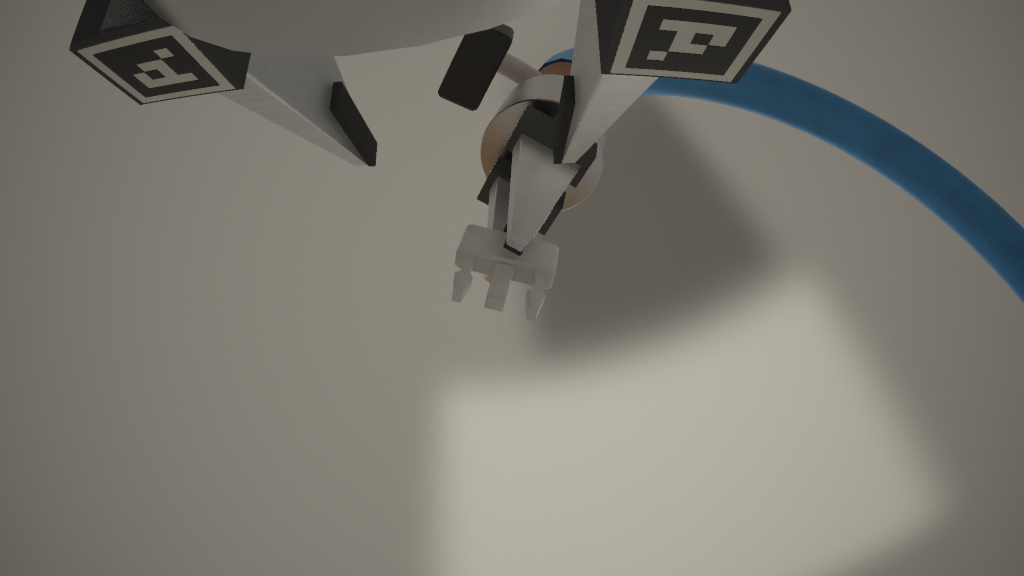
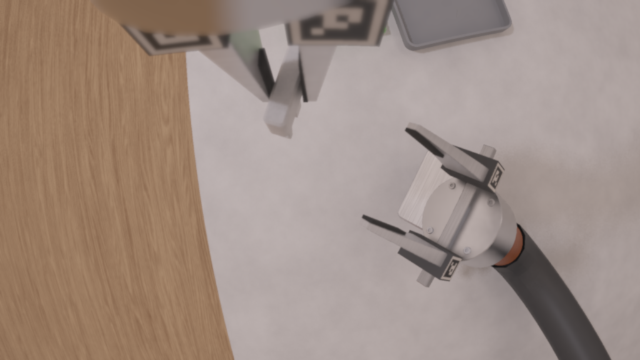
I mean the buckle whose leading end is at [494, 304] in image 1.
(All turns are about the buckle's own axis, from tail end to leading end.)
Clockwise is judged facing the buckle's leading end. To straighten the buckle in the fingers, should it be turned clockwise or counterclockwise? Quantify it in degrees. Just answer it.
clockwise, 16°
